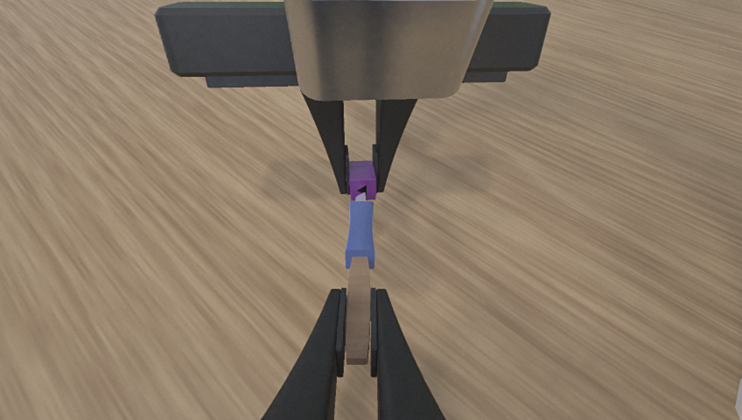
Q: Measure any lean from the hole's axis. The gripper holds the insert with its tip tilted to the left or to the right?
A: The tip is tilted to the right.
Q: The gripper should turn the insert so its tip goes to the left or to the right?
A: So the tip goes to the left.
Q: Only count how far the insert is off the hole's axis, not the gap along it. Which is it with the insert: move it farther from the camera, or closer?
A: Move it closer to the camera, 1.8 mm.
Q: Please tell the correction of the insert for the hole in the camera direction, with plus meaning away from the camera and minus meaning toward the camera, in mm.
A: -1.8 mm
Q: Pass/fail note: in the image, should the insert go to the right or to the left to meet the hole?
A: To the right
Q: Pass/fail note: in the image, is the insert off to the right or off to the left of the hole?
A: Off to the left
